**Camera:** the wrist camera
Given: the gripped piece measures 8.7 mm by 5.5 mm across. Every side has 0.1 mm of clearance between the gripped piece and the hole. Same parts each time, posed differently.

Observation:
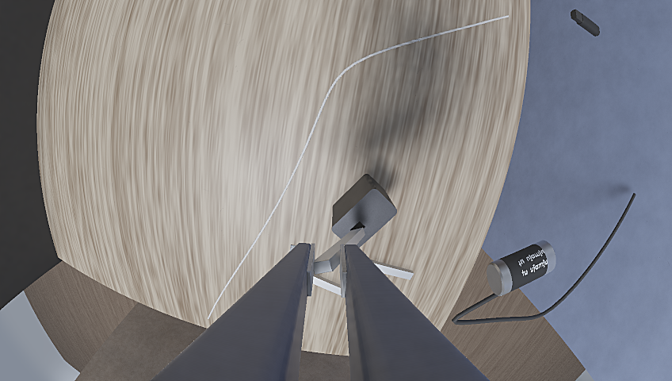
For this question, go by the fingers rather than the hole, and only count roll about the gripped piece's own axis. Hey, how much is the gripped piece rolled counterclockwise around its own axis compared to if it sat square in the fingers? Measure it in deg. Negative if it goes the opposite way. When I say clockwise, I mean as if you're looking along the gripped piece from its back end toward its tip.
+19
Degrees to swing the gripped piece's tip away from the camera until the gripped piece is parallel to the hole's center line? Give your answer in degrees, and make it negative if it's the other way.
-17
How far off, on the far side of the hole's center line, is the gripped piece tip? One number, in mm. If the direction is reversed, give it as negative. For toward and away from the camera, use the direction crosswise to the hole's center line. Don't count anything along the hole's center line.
-2.2
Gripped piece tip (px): (358, 232)
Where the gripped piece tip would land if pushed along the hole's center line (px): (357, 225)

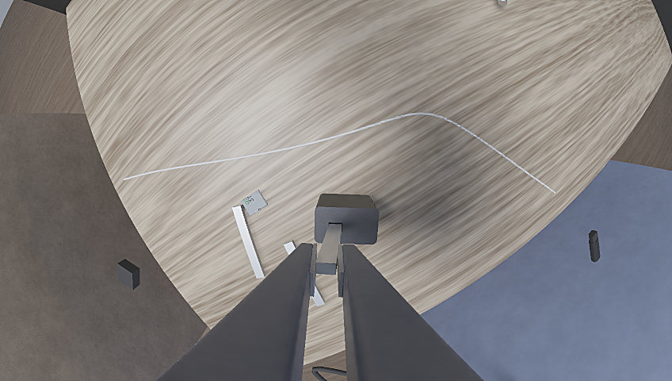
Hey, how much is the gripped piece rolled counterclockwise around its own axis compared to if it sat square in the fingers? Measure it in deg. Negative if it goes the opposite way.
0
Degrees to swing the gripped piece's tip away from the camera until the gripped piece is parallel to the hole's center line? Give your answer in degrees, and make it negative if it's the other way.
-5
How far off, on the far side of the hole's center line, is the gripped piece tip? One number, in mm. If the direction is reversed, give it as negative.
-0.1
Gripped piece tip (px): (335, 227)
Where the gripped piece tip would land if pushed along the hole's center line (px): (335, 227)

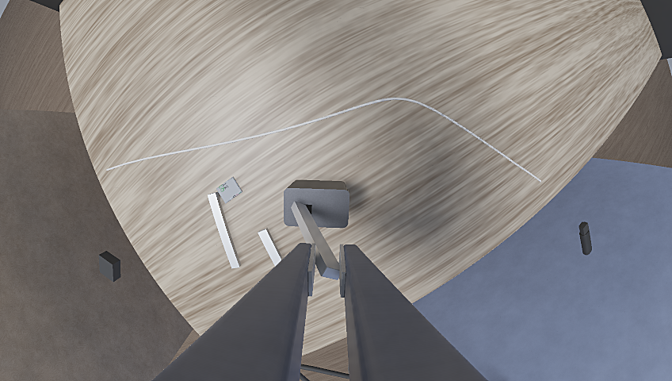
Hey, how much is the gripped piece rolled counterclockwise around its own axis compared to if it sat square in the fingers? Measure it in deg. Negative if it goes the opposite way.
-27
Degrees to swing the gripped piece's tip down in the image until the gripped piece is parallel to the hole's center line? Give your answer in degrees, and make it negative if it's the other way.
+11
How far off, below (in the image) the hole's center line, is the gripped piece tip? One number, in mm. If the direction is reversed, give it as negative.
-2.8
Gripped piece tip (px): (298, 206)
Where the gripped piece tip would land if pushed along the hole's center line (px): (298, 205)

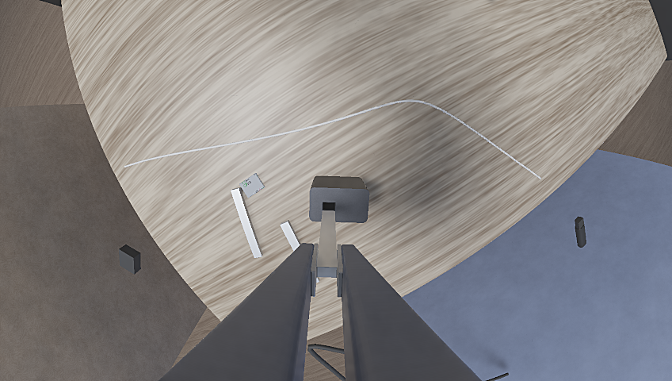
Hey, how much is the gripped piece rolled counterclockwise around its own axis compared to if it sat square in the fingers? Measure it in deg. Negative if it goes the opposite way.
0
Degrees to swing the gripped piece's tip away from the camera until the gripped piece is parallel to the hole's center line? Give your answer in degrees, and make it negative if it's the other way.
0
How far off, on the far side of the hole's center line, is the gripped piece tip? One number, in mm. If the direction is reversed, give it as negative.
0.0
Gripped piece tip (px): (328, 214)
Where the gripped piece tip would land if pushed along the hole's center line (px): (328, 206)

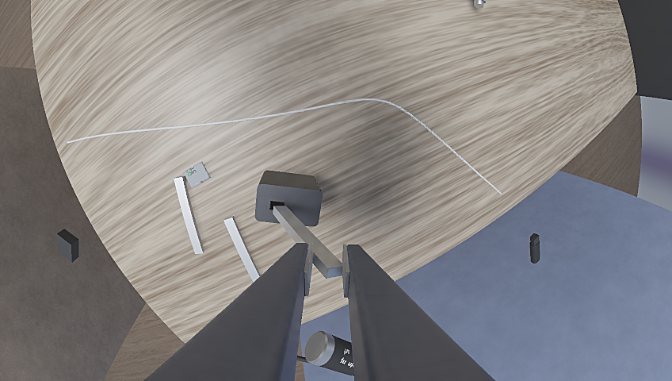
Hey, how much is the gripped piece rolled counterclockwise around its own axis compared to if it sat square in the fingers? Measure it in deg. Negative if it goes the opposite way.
-10
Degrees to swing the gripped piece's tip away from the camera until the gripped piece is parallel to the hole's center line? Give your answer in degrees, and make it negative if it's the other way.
+1
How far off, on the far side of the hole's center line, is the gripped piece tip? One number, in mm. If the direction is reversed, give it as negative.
+0.1
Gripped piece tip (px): (279, 209)
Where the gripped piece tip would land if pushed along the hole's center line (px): (279, 206)

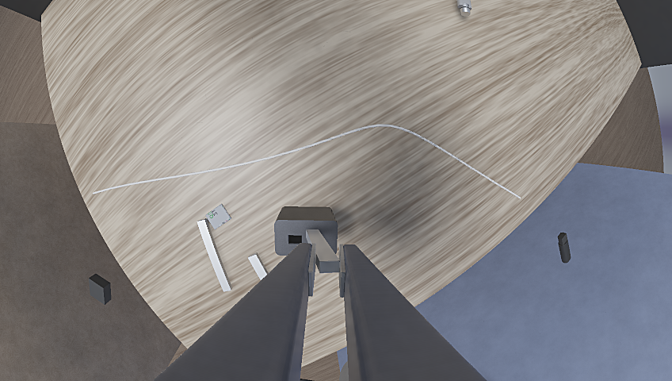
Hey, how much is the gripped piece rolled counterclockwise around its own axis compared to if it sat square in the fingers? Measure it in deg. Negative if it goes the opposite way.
+1
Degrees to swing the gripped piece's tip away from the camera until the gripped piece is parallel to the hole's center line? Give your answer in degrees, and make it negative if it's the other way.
-7
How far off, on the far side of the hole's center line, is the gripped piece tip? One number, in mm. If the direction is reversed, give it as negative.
-6.7
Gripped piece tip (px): (312, 233)
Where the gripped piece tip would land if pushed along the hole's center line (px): (312, 231)

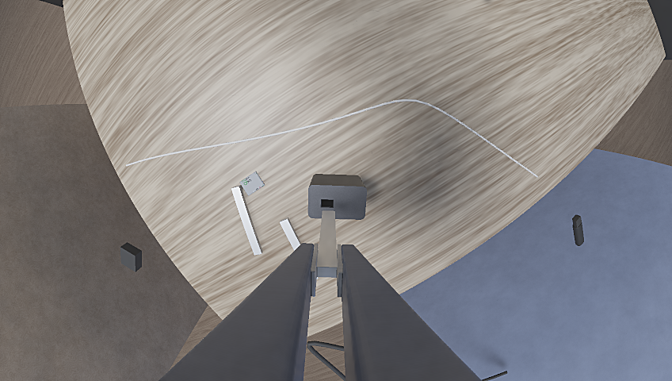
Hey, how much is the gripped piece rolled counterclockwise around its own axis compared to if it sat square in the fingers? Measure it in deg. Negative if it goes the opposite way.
0
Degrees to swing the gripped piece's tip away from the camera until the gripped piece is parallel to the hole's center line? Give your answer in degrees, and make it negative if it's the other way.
0
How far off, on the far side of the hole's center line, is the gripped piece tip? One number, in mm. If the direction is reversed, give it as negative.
+0.8
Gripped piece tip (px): (328, 214)
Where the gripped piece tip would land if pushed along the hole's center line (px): (328, 204)

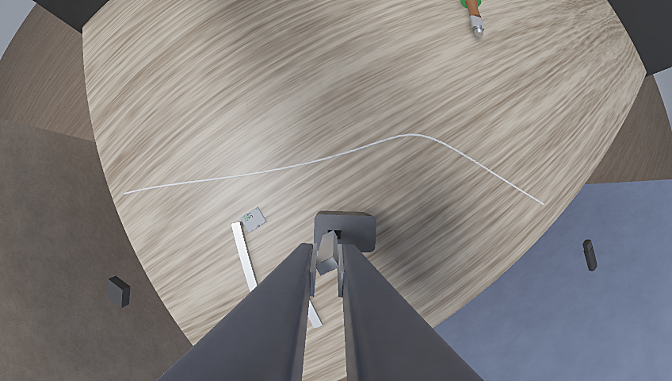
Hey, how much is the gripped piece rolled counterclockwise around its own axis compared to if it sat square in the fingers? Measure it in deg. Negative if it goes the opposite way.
+29
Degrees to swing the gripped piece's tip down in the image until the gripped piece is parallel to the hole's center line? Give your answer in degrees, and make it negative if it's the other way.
+1
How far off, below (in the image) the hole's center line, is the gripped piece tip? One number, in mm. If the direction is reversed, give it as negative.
+0.1
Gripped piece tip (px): (329, 236)
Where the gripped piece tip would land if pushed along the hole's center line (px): (329, 234)
